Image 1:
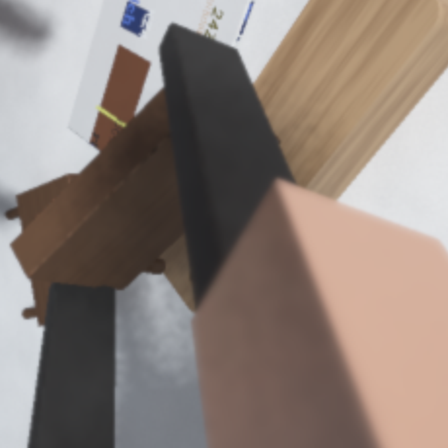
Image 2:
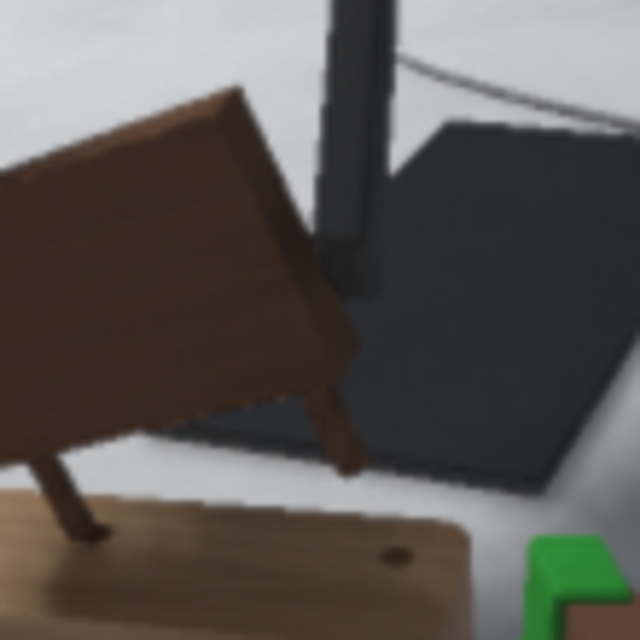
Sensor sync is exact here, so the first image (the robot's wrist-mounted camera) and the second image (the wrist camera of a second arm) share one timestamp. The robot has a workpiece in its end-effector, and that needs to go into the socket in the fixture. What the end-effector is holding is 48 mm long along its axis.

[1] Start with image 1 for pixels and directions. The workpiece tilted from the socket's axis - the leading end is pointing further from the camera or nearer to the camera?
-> Further
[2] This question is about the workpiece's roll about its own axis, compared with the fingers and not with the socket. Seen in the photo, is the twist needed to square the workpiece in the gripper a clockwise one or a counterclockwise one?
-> It's a counterclockwise twist.
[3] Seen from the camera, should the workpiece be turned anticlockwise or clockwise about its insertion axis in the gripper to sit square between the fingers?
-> Anticlockwise
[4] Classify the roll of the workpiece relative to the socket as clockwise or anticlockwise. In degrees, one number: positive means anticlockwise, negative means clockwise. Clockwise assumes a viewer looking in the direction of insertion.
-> -2.3
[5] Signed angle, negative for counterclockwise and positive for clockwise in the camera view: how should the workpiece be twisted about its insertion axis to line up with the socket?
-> -2.3°
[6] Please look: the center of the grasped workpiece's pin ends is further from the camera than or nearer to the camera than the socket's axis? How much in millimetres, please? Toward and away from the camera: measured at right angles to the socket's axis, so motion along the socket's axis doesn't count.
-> Nearer, 0.6 mm
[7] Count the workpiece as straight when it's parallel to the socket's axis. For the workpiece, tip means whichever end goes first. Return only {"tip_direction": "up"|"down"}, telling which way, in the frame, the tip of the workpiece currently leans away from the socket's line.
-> {"tip_direction": "down"}
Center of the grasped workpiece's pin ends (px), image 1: (215, 214)
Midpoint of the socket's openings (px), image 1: (233, 224)
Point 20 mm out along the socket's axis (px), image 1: (180, 232)
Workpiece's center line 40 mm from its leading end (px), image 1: (127, 183)
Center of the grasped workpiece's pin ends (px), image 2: (213, 503)
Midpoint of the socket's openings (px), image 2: (242, 544)
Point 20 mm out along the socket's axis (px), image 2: (225, 408)
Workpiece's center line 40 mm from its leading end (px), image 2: (71, 225)
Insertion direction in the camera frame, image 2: [0.11, 0.83, 0.55]
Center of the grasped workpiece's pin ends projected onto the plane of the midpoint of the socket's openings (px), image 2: (220, 552)
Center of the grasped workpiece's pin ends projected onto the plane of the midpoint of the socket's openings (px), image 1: (233, 212)
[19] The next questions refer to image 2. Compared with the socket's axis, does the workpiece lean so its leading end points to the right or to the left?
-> Right
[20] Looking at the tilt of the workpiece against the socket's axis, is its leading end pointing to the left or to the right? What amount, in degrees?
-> Right, 17.8°
